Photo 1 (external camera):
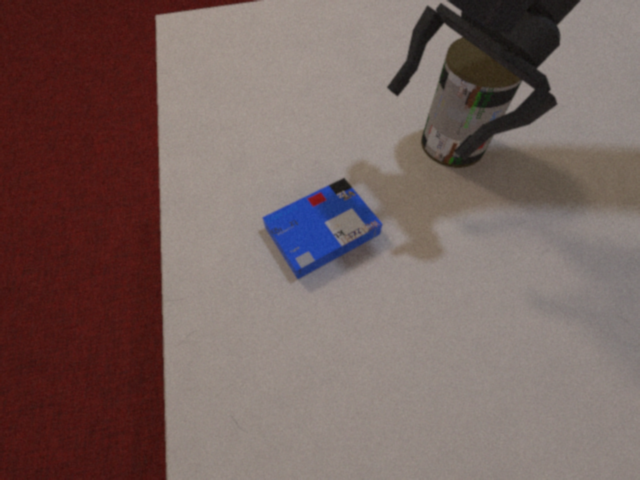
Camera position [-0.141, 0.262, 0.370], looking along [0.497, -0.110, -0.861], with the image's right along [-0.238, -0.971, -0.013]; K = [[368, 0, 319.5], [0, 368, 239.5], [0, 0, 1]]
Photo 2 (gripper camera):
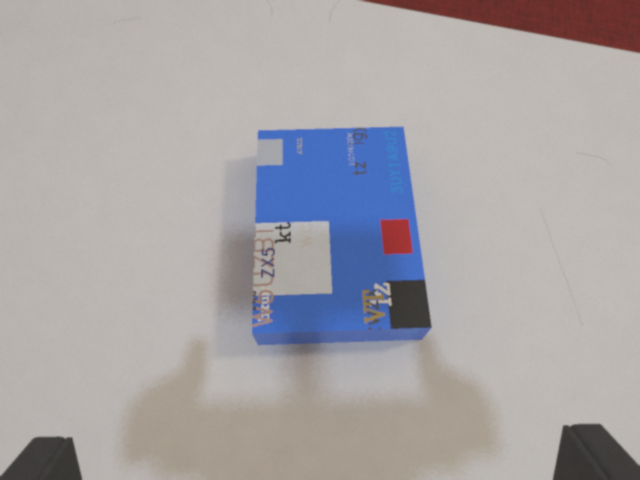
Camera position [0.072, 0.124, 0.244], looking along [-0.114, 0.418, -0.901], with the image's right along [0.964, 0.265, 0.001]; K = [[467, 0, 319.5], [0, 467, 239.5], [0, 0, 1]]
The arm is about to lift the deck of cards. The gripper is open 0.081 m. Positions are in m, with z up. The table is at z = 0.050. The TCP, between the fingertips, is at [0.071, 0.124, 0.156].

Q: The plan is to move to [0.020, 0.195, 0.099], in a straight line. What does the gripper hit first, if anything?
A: Nothing

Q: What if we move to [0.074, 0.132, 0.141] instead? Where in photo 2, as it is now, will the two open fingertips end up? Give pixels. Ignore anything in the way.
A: [142, 428] and [536, 419]

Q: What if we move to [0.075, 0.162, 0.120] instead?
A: [221, 322] and [518, 316]

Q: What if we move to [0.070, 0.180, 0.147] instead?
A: [206, 216] and [545, 209]
